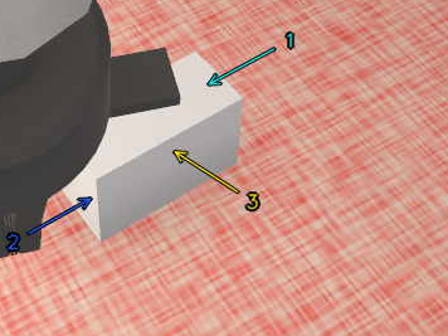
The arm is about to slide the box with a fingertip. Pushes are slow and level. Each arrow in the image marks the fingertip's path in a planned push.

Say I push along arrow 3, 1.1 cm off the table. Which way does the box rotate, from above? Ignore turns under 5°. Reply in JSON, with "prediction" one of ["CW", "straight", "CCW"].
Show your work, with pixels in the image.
The push goes from (238, 192) to (175, 152).
In the image, it goes mostly left.
The center of mass is at (149, 145). Projected to the push's height, it's at (149, 163).
The push's line passes above the center of mass.
Pushing left, above the center of mass, turns it counterclockwise.
Answer: {"prediction": "CCW"}
